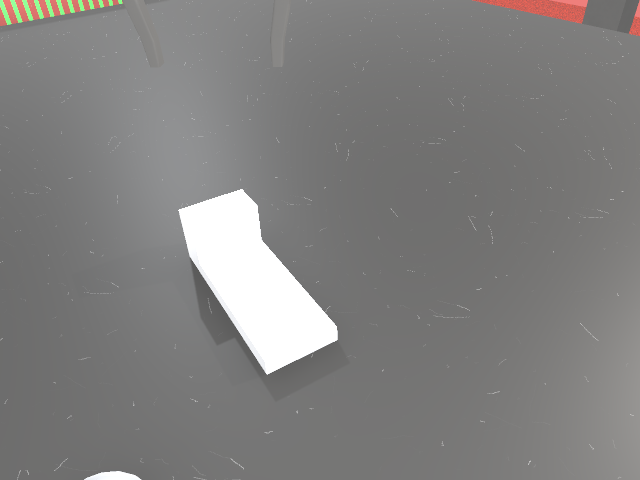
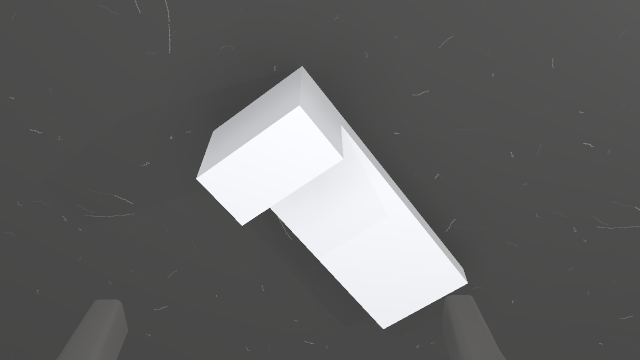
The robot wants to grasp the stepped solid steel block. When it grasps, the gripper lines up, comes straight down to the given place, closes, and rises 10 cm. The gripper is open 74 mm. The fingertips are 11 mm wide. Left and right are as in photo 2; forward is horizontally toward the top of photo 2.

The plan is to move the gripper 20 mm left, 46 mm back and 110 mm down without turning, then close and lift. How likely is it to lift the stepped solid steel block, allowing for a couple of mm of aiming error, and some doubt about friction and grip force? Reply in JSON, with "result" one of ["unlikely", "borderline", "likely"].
{"result": "unlikely"}

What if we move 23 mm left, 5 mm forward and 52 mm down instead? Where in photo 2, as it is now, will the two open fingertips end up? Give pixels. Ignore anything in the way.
(93, 185) and (336, 182)

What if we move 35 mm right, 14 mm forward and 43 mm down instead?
(283, 177) and (544, 173)
